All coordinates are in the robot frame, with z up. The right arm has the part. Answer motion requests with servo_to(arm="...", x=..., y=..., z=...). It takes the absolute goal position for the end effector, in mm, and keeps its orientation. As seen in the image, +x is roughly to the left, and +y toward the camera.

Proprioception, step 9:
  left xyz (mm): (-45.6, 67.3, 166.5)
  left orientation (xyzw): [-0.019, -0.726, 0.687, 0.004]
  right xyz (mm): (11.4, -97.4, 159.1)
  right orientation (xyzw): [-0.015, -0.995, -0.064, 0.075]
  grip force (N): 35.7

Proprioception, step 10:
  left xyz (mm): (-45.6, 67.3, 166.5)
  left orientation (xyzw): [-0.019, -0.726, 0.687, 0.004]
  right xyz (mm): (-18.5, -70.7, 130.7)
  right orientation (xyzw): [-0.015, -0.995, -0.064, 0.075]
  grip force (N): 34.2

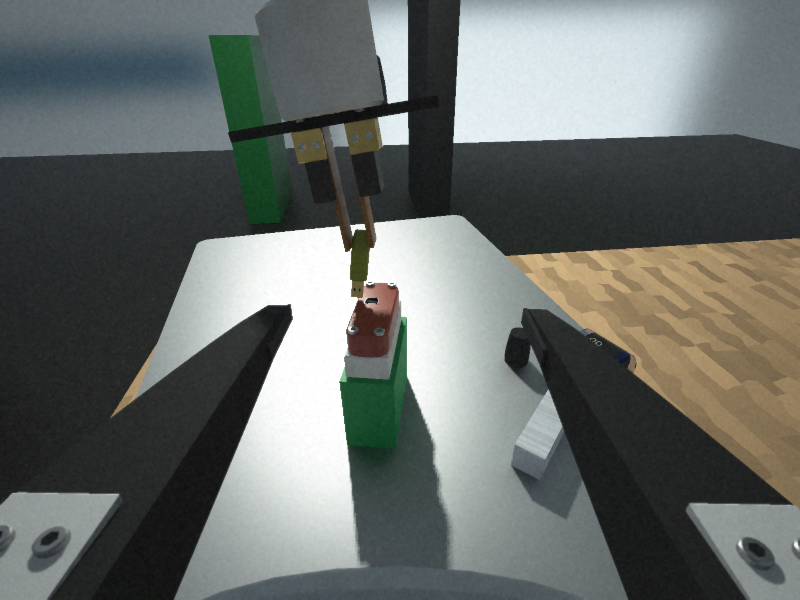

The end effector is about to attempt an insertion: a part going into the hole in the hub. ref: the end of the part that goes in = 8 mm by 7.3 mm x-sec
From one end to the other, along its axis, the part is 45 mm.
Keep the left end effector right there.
servo_to(arm="left", x=-45.6, y=67.3, z=166.5)
